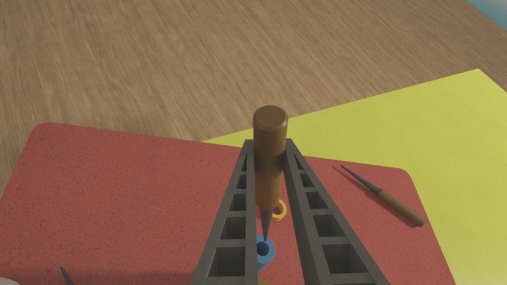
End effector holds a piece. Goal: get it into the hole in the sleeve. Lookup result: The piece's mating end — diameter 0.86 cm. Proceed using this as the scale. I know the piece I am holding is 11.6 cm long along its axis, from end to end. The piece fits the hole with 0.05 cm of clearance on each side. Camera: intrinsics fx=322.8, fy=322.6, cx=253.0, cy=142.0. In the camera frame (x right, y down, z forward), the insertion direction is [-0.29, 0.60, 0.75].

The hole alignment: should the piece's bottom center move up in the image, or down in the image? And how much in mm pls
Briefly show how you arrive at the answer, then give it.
Bottom at [265, 239], hole at [262, 248]
Gap along the axis ≈ 10.0 mm
Pushed straight in, it lands at [260, 245]
Its miss has a component of 2.8 px up in the image
Scale that way ≈ 1.52 px/mm
Offset = 2.8 / 1.52 = 1.8 mm
So: 1.8 mm down
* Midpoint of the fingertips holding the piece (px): [268, 153]
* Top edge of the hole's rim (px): [262, 241]
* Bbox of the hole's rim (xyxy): [255, 241, 269, 256]
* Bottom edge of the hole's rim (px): [262, 256]
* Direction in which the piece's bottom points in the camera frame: [0.01, 0.60, 0.80]
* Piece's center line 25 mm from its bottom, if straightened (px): [279, 223]
